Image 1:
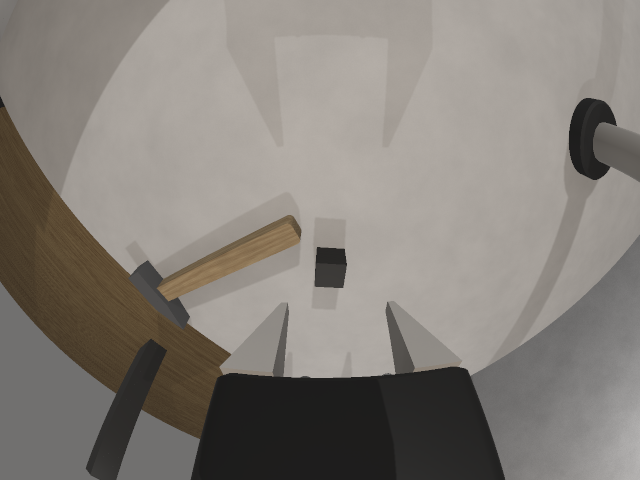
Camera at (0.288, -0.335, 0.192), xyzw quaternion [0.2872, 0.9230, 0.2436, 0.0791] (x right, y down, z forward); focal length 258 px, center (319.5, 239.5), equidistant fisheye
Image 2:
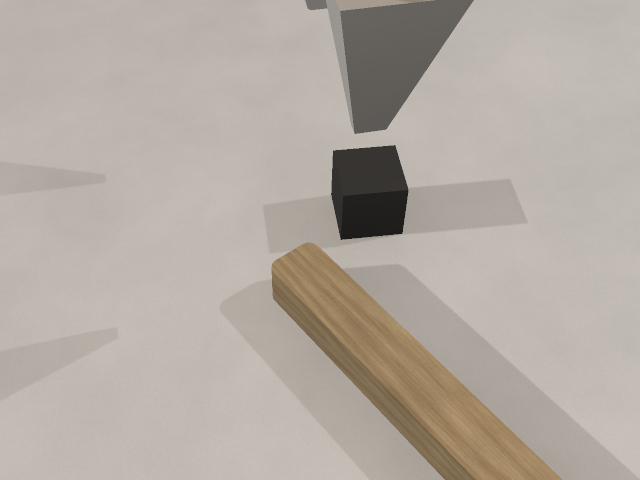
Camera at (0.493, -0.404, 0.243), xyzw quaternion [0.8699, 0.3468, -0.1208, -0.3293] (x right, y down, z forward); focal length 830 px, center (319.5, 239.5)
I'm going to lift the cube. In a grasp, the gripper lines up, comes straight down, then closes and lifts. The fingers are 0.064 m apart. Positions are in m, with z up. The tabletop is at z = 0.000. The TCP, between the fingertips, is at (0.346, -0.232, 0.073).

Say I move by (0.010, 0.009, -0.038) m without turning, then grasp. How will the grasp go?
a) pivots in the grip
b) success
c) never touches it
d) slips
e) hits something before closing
c

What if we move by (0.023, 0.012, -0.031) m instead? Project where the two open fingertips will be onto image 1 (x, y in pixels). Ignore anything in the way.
(279, 300) and (360, 300)

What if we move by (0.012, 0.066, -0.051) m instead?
(327, 315) and (393, 313)

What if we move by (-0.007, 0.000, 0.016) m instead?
(295, 321) and (401, 318)

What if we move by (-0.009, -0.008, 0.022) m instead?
(287, 320) and (401, 318)
